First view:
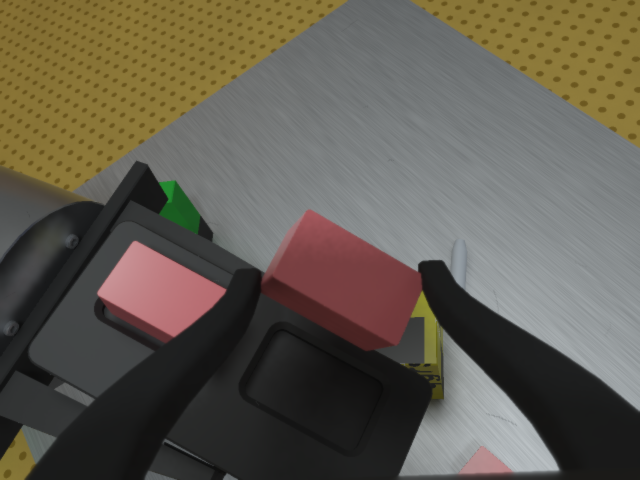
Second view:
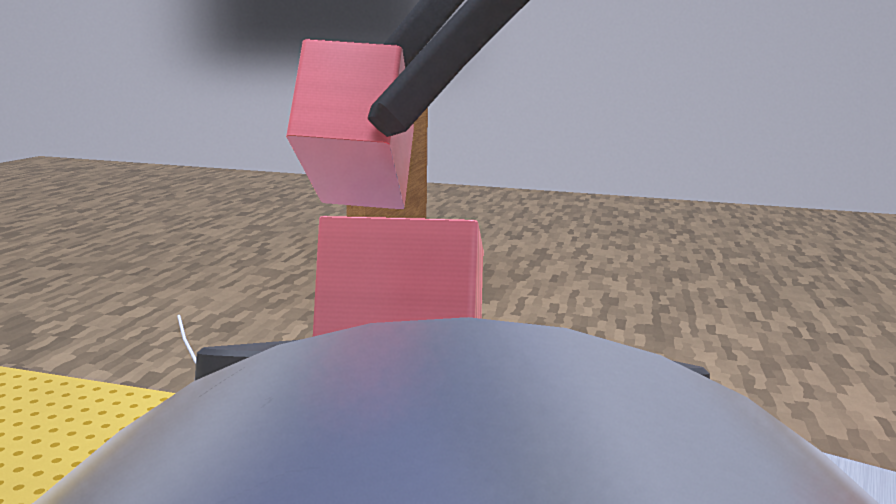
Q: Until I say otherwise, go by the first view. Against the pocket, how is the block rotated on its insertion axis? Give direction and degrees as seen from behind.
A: Anticlockwise 2°
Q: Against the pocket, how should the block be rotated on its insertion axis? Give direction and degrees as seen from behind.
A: Clockwise 2°
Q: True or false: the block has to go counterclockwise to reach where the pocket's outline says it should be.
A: False.
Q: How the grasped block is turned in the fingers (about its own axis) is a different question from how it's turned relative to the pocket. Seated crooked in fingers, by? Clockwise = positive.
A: +29°
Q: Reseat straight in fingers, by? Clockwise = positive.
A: -29°
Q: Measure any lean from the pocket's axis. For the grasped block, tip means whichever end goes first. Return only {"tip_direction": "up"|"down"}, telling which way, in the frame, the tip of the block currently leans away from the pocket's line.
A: {"tip_direction": "up"}
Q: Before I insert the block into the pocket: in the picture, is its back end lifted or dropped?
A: Dropped
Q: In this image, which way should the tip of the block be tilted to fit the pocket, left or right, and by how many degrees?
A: Right, 9 degrees
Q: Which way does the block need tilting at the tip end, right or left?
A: Right
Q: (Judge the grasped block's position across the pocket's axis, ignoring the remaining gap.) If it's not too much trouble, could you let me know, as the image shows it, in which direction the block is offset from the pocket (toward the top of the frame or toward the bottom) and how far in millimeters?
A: Toward the top of the frame, 21 mm
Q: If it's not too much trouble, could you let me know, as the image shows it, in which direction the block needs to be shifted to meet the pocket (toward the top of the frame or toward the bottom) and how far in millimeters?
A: Toward the bottom of the frame, 21 mm
